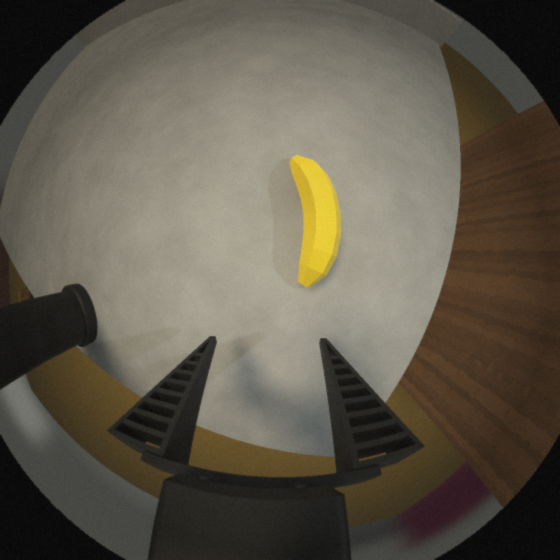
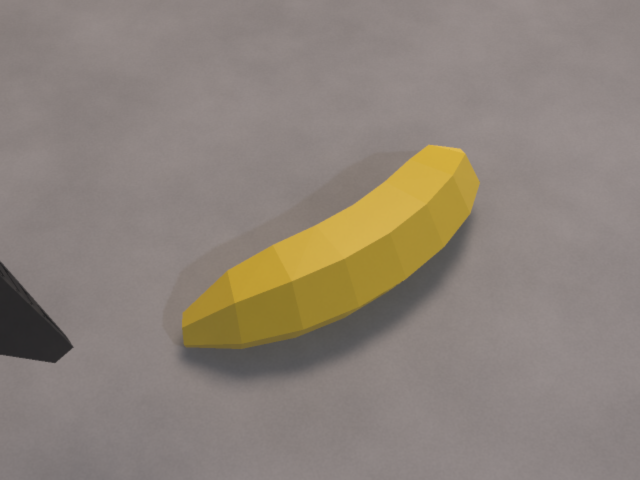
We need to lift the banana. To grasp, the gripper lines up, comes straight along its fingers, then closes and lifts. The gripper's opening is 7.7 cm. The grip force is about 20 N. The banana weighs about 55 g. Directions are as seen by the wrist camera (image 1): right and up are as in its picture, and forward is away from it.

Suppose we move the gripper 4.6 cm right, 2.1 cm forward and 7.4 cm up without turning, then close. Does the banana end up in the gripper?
Yes.

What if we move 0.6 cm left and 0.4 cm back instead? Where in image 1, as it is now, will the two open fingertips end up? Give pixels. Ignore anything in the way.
(207, 340) and (312, 342)

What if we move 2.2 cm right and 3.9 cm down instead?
(247, 386) and (343, 384)

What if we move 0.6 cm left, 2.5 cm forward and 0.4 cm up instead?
(218, 325) and (306, 327)

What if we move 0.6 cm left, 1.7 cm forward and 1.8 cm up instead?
(214, 312) and (308, 313)

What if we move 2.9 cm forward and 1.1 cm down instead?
(226, 341) and (312, 342)

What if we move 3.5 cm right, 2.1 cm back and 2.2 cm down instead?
(260, 381) and (371, 375)

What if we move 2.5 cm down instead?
(218, 368) and (317, 370)
